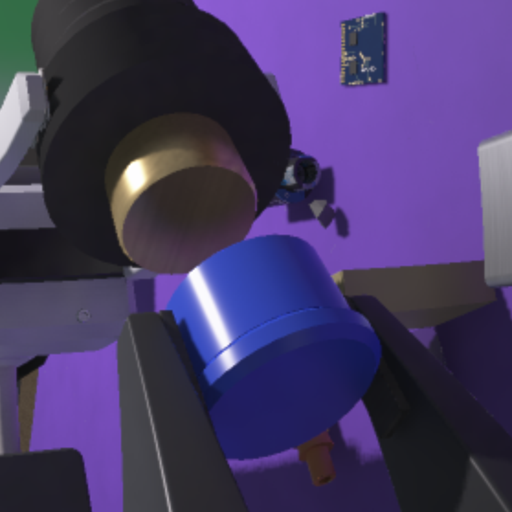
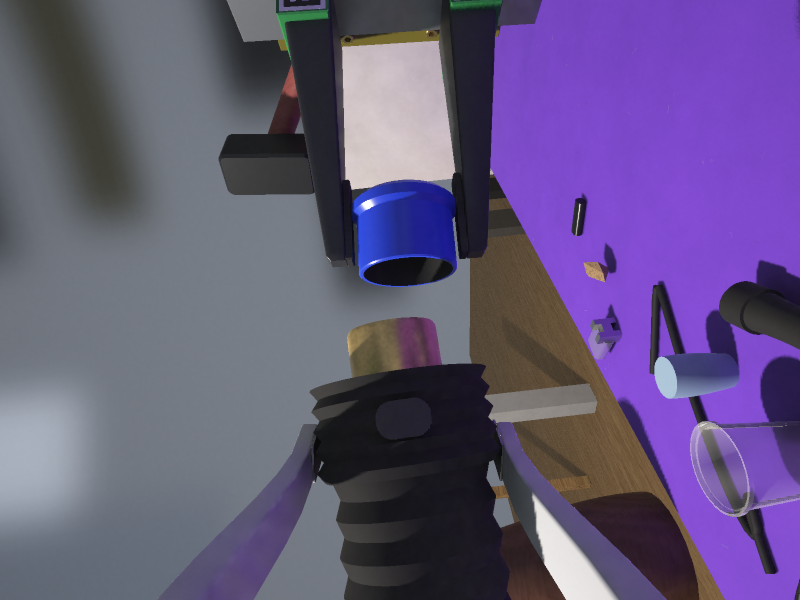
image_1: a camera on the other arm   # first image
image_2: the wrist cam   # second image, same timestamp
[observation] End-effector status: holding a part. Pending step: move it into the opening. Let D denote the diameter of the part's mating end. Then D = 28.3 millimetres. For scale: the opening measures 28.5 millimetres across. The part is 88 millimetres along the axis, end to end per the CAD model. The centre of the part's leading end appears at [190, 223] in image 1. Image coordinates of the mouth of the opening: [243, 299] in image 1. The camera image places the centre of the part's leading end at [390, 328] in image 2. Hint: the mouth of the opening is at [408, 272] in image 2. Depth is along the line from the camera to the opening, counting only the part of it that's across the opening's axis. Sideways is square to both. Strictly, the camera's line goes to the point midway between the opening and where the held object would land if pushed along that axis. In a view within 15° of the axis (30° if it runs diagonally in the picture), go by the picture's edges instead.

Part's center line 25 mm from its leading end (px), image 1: [162, 148]
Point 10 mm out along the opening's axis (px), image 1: [226, 262]
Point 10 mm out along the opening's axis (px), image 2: [410, 303]
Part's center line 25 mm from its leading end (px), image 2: [402, 407]
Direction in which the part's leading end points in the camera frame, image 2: [-0.14, -0.96, 0.25]
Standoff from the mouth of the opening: 16.8 mm
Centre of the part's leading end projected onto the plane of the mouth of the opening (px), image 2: [387, 278]
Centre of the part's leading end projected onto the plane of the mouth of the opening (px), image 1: [218, 284]
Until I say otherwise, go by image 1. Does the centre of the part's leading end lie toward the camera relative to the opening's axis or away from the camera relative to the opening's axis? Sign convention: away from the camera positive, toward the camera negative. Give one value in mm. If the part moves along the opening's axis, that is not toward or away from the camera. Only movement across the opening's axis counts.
-7.4
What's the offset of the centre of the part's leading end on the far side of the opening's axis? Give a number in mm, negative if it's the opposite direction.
-7.4
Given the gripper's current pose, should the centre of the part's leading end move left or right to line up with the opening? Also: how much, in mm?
2.9 mm right
